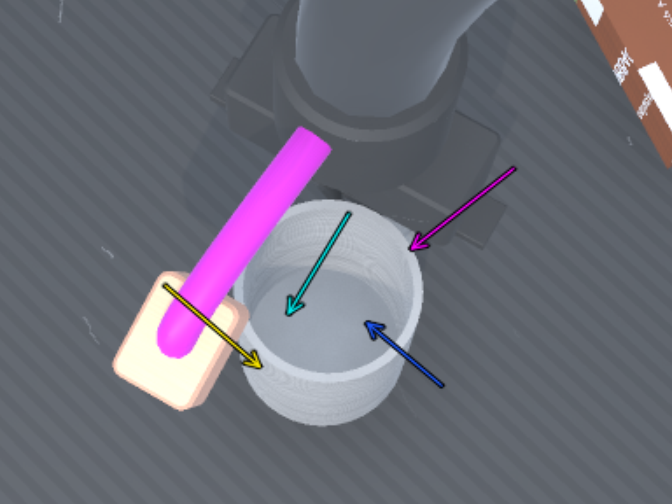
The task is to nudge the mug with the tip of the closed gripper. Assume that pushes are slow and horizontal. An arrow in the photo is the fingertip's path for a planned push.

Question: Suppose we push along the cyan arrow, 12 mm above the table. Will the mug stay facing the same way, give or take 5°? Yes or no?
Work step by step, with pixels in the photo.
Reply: The push goes from [348, 213] to [288, 313].
In the photo, it goes mostly down.
The center of mass is at [334, 310]. Projected to the push's height, it's at [332, 327].
The push's line passes left of the center of mass.
Pushing down, left of the center of mass, turns it counterclockwise.
Answer: No
